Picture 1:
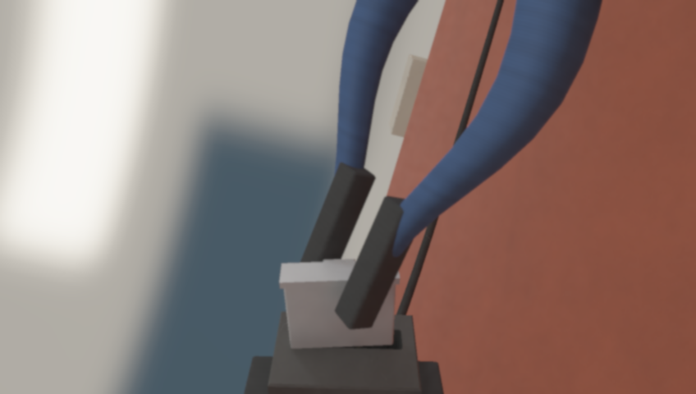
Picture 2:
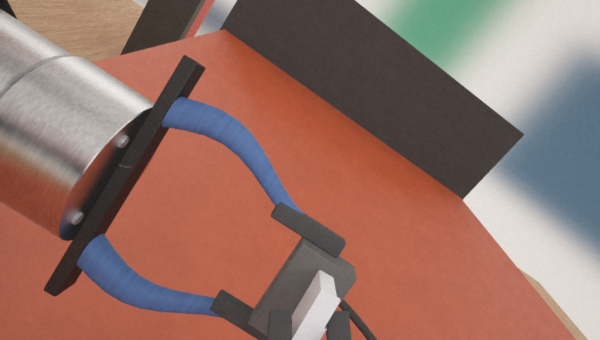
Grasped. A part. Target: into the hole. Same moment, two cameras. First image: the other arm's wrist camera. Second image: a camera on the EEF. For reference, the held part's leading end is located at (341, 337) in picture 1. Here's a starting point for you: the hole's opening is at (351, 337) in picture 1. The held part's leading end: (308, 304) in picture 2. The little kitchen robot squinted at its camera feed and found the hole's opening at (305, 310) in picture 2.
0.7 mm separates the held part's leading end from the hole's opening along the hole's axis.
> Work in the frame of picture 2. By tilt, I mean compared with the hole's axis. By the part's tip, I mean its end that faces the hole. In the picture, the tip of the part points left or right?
left

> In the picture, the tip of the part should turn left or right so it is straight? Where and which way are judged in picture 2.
right

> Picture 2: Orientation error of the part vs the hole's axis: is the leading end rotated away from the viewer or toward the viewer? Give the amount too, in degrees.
away, 1°

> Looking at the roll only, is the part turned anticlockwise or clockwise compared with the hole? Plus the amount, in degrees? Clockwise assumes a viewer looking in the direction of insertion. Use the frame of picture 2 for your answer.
anticlockwise, 3°

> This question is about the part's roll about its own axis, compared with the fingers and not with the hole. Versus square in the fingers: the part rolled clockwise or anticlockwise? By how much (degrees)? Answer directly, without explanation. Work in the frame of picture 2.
clockwise, 30°

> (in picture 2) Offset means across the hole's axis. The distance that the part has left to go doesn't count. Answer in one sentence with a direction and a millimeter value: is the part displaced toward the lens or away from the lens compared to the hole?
It is displaced 3 mm toward the lens.

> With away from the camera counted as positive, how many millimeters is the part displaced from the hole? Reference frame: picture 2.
-3 mm
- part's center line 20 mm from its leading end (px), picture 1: (340, 284)
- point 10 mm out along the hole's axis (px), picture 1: (352, 313)
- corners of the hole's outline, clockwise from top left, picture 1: (302, 326), (401, 329), (402, 349), (299, 346)
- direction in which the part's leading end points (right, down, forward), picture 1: [0.01, 0.84, 0.54]
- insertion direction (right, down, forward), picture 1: [-0.02, 0.82, 0.57]
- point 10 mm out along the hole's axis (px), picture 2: (304, 321)
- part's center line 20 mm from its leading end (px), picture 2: (308, 327)
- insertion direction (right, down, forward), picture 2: [0.06, -0.09, 0.99]
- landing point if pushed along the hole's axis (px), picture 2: (308, 303)
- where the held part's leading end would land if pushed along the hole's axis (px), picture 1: (341, 339)

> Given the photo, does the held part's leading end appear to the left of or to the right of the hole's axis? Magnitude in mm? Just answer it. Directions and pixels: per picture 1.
left, 3 mm
